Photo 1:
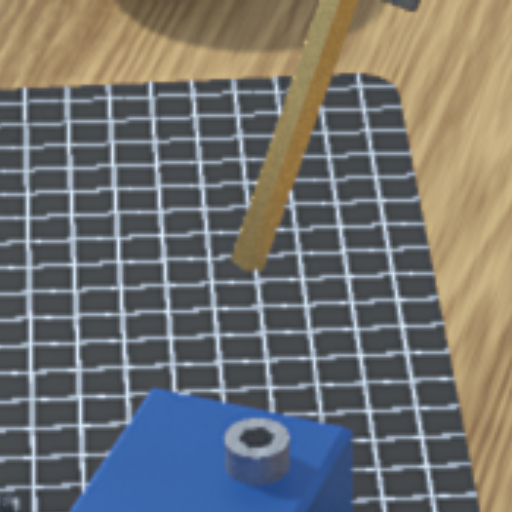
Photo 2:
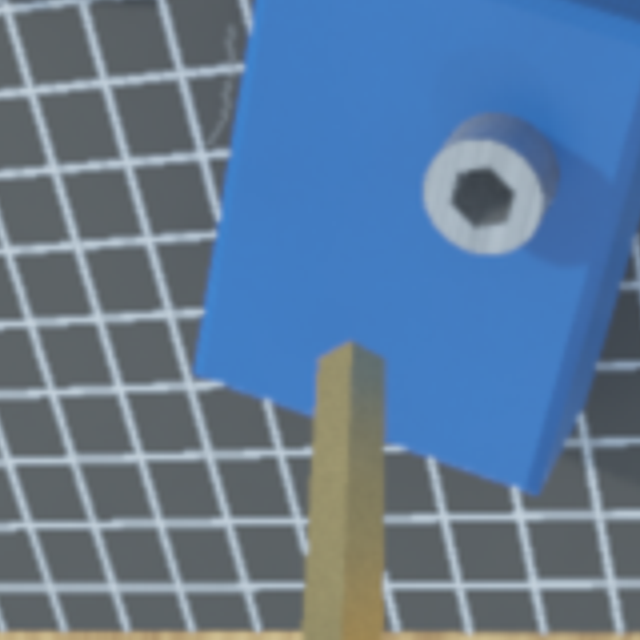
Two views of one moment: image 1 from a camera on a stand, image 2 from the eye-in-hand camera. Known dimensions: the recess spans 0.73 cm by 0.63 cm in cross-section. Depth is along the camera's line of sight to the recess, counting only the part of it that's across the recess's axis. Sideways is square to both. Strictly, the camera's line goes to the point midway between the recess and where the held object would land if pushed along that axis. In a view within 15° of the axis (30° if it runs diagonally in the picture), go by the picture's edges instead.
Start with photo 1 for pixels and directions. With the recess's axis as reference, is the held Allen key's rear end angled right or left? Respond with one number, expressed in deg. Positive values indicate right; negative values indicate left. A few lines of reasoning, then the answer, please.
Leading end at (247, 262)
50 mm back along its center line: (332, 17)
If it were straight, that would be at (240, 2)
The difference has a component of 92.1 px right
At about 5.93 px/mm, that's 92.1 / 5.93 = 15.5 mm
Its rear end leans asin(15.5 / 50) = 18° that way, so its leading end points left
Answer: 18

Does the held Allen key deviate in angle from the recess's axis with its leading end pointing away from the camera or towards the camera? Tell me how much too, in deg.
away, 1°

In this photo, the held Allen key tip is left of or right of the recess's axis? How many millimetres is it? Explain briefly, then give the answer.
Leading end at (247, 262), recess at (256, 437)
Gap along the axis ≈ 37.9 mm
Pushed straight in, it lands at (252, 435)
Its miss has a component of 4.4 px left
Scale that way ≈ 5.23 px/mm
Offset = 4.4 / 5.23 = 0.8 mm
Answer: left, 0.8 mm

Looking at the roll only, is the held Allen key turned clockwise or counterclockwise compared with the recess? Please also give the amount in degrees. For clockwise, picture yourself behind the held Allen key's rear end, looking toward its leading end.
counterclockwise, 11°
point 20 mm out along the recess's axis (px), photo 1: (254, 348)
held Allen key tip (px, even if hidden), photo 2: (351, 373)
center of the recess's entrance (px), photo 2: (482, 197)
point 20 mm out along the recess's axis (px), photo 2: (422, 289)
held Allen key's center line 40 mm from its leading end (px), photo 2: (343, 624)
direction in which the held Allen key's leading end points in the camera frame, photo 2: [0.07, -0.61, 0.79]
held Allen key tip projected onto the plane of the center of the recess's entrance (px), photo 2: (473, 189)
